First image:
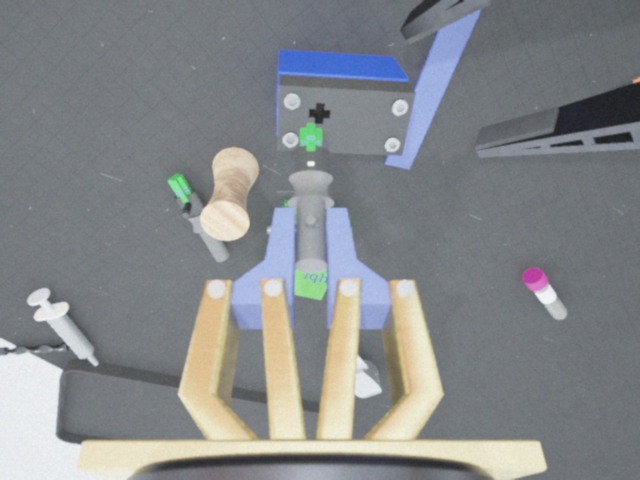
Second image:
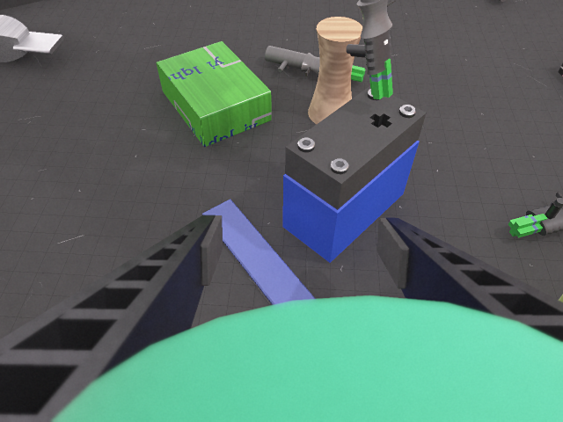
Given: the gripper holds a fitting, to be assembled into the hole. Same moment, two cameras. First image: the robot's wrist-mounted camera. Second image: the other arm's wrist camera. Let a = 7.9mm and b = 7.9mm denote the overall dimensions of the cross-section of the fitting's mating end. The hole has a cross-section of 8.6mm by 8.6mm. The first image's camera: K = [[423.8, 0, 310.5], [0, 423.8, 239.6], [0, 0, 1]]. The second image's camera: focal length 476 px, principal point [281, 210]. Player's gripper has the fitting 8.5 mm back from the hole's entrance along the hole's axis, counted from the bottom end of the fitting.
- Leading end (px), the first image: [310, 131]
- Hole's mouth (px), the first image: [319, 113]
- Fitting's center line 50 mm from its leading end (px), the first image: [310, 237]
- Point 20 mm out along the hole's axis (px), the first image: [322, 134]
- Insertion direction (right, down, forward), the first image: [-0.04, -0.62, 0.79]
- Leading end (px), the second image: [382, 94]
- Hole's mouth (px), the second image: [380, 120]
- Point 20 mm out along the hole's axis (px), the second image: [390, 77]
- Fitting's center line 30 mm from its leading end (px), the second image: [375, 15]
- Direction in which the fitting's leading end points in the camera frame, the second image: [0.21, 0.78, 0.60]
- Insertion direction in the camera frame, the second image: [0.00, 0.63, 0.78]
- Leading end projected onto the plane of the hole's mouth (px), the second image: [378, 112]
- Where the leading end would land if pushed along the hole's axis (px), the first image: [310, 122]
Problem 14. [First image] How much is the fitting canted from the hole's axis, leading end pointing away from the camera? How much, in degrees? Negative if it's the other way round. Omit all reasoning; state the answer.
-17.3
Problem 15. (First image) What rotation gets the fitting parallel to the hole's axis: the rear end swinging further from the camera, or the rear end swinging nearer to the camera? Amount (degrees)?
Nearer, 17.3°
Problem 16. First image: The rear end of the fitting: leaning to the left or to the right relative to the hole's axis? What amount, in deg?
Left, 4.3°
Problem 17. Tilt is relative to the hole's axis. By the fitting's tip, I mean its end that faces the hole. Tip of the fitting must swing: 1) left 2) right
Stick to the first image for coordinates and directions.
1
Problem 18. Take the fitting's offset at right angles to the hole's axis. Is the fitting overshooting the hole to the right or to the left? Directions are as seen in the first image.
left
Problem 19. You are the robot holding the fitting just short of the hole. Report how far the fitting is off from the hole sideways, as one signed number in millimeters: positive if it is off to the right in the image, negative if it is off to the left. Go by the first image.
-4 mm
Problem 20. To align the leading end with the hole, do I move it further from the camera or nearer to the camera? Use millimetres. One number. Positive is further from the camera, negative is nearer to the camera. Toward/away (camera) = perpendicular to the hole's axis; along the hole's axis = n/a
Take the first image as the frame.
-3
